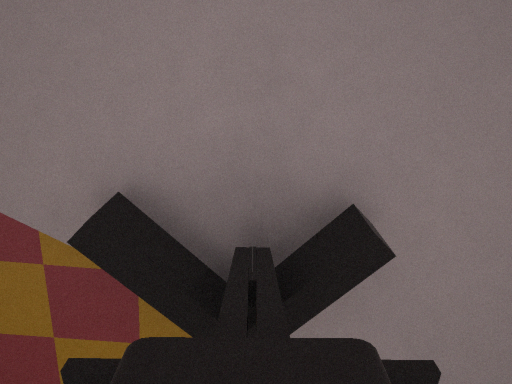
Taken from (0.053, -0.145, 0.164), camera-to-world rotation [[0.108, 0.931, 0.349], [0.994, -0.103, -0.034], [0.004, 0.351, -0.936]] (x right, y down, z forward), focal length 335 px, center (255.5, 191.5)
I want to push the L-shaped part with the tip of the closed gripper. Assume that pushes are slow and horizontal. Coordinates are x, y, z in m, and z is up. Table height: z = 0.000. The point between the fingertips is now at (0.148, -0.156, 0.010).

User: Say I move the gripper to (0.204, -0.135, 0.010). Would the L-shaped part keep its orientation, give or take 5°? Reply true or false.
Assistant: false

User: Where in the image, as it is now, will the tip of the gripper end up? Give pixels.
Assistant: (298, 337)

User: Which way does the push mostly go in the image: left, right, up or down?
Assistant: down
